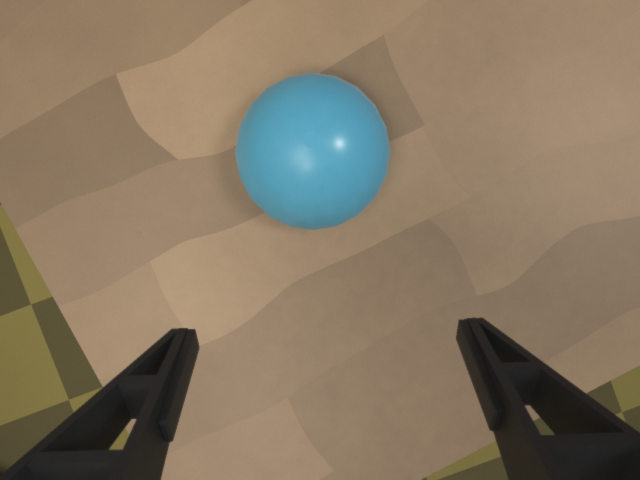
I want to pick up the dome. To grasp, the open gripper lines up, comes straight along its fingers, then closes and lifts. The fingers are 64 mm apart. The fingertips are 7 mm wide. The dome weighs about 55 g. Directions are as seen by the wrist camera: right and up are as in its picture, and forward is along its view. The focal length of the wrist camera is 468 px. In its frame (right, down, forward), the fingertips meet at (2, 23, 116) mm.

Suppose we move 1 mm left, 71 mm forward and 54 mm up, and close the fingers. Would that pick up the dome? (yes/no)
no

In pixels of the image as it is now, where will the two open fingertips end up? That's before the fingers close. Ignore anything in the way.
(240, 166) and (401, 160)

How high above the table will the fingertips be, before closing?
30 mm
